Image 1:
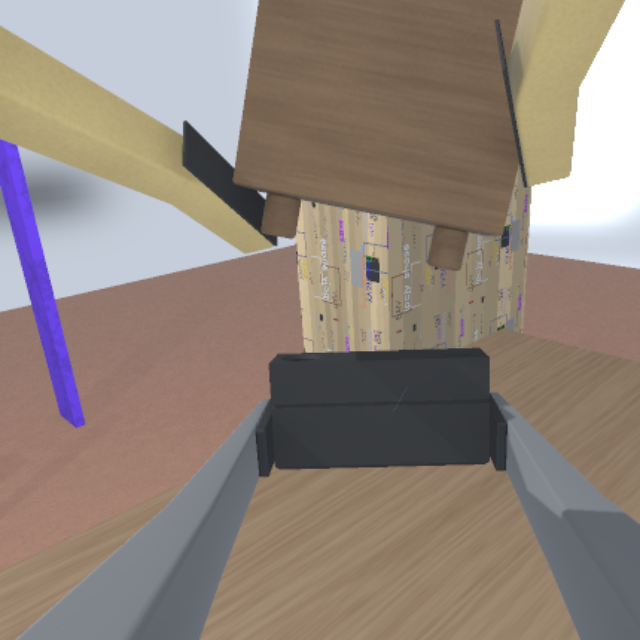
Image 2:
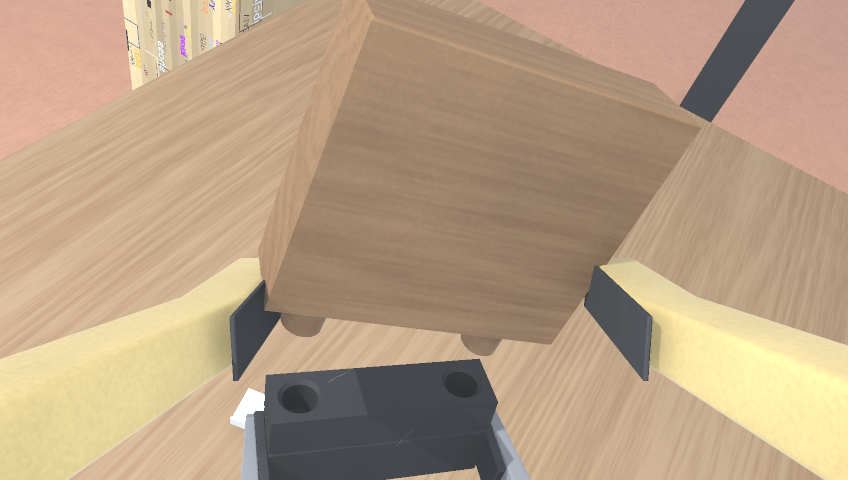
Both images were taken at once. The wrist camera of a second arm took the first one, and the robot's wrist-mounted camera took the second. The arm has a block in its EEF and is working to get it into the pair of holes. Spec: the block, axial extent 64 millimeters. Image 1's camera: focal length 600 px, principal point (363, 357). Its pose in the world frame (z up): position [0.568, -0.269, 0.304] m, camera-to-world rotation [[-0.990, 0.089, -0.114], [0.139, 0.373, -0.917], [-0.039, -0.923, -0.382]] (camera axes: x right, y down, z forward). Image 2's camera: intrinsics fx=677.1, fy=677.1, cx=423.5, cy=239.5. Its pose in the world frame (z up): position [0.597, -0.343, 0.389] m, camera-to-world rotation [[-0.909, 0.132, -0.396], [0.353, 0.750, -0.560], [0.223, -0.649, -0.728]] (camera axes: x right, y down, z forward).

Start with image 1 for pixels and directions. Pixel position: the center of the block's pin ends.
(360, 252)
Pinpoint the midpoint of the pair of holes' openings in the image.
(378, 355)
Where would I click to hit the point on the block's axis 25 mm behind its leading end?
(381, 143)
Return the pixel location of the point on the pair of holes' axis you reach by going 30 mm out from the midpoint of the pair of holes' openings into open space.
(374, 237)
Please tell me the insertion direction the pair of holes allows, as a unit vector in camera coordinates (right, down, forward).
[0.03, 0.98, 0.17]
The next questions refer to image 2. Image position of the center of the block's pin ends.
(393, 334)
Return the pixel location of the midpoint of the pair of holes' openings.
(384, 388)
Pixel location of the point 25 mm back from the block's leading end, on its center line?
(441, 241)
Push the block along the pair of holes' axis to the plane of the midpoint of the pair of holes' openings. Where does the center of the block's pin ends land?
(376, 416)
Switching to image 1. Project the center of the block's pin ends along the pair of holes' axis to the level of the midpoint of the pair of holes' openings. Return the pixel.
(364, 361)
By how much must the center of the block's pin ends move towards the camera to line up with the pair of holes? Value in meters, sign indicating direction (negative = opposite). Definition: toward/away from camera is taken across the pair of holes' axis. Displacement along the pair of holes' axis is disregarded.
-0.0080
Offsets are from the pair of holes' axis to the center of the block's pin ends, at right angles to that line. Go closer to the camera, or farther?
Farther.
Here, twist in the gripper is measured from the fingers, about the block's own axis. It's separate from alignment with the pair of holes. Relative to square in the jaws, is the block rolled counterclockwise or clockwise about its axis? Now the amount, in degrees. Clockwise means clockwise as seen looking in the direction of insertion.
15° counterclockwise
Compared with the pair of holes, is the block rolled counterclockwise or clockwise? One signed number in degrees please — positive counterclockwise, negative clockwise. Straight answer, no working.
0
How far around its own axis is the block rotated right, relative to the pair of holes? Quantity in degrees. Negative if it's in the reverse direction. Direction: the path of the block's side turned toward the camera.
0
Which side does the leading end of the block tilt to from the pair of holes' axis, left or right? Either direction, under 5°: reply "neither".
Left
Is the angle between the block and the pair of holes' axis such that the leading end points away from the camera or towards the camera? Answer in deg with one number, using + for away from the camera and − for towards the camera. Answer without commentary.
+1
